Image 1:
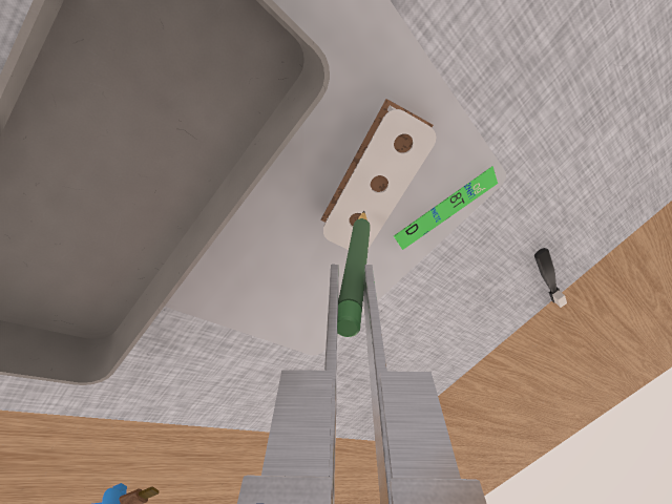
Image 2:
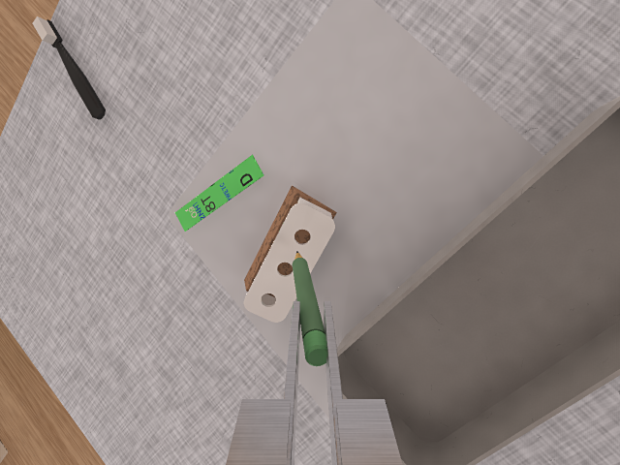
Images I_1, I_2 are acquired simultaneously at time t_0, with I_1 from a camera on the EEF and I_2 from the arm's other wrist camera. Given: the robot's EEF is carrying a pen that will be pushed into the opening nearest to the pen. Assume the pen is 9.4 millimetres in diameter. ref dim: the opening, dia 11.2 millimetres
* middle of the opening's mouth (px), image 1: [357, 221]
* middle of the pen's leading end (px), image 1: [364, 211]
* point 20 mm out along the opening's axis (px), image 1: [358, 234]
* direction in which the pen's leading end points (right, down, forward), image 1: [0.12, -0.46, 0.88]
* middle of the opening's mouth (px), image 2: [302, 237]
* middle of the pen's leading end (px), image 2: [297, 251]
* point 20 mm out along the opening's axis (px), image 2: [301, 246]
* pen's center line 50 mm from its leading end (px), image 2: [303, 284]
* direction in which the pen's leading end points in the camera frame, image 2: [-0.10, -0.30, 0.95]
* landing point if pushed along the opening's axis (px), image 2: [297, 249]
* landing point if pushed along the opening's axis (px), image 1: [363, 208]
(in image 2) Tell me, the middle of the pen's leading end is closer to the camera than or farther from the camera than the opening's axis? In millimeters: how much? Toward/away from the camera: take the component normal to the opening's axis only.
farther, 8.9 mm
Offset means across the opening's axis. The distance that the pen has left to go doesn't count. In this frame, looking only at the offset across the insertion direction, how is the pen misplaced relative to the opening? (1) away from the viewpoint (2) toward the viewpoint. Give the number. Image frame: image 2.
1
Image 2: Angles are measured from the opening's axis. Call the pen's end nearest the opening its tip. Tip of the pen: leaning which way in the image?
Left
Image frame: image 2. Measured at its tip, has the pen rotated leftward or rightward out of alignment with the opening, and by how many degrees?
Leftward, 6.0°
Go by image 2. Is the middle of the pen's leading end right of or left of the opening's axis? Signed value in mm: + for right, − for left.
-2.6
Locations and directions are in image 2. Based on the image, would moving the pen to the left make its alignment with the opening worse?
Yes
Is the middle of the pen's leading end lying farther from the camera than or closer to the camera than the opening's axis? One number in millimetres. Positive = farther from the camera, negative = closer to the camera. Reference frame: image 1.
-8.1
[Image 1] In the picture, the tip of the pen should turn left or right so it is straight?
left
